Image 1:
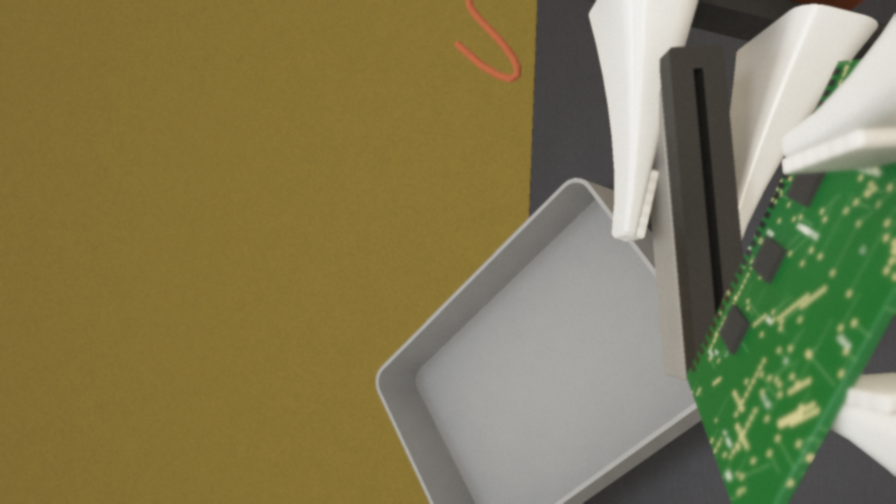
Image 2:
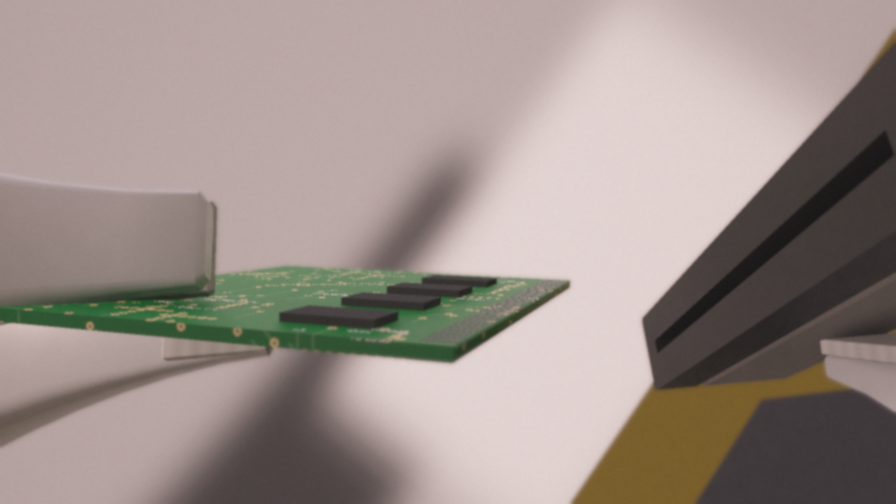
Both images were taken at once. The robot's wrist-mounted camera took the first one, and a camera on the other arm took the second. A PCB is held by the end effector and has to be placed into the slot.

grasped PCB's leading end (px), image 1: (760, 230)
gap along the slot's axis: 24.0 mm
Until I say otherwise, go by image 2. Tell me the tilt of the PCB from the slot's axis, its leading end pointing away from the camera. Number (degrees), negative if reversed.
-20
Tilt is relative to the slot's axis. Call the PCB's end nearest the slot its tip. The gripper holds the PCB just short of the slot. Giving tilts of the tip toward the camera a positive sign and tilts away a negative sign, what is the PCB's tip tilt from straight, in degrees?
+20°
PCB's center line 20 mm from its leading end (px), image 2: (393, 298)
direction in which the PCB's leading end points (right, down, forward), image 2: [0.95, 0.04, -0.32]
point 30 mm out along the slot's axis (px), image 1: (776, 192)
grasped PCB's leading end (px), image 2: (532, 307)
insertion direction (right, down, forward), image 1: [-0.04, 0.06, 1.00]
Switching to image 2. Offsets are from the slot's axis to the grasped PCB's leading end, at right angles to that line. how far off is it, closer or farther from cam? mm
farther, 6.6 mm
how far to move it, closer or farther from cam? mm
closer, 6.6 mm
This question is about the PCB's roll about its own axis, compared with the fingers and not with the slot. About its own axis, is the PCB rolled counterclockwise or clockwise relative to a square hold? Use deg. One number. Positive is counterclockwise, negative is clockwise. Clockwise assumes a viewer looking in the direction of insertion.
-26
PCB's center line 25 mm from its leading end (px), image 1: (798, 261)
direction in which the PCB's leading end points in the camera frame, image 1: [0.18, -0.24, 0.95]
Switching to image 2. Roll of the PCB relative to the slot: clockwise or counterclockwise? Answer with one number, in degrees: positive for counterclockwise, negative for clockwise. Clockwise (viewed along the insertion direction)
-24
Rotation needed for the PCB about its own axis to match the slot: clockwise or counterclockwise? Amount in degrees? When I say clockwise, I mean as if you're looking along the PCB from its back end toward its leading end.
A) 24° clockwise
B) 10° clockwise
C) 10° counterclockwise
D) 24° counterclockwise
D
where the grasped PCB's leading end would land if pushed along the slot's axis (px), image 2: (710, 292)
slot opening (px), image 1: (711, 212)
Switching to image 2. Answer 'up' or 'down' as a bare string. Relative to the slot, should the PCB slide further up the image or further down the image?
up
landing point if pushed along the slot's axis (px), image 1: (710, 241)
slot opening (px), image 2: (731, 281)
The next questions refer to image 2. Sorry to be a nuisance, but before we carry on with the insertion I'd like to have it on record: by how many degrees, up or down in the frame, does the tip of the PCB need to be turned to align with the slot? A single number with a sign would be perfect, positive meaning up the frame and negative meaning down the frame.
+8°
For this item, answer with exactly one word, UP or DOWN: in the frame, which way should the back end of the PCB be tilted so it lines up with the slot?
DOWN
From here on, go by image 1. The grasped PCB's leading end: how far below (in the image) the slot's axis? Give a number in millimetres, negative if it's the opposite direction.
6.4
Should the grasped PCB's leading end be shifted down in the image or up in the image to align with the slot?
up
